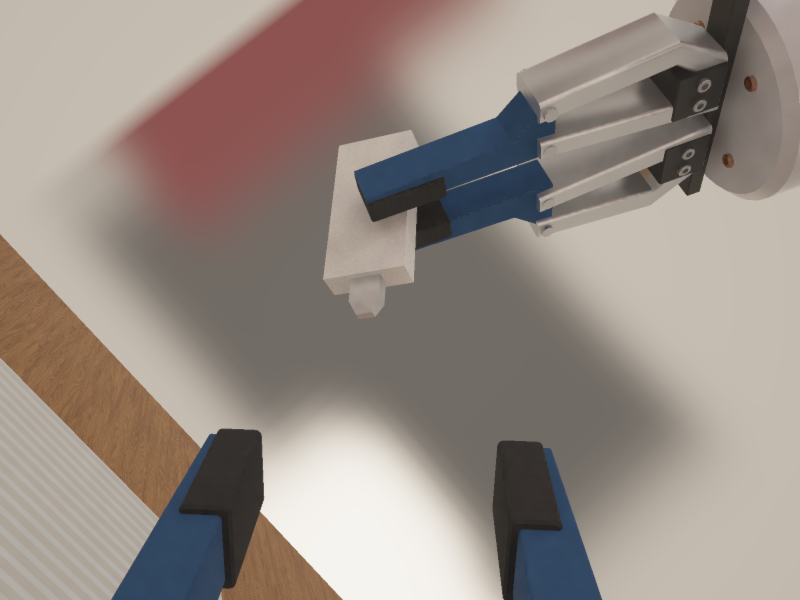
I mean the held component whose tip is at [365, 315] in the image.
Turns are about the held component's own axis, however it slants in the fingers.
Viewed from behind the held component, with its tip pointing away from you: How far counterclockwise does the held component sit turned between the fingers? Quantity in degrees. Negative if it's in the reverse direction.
-11.8
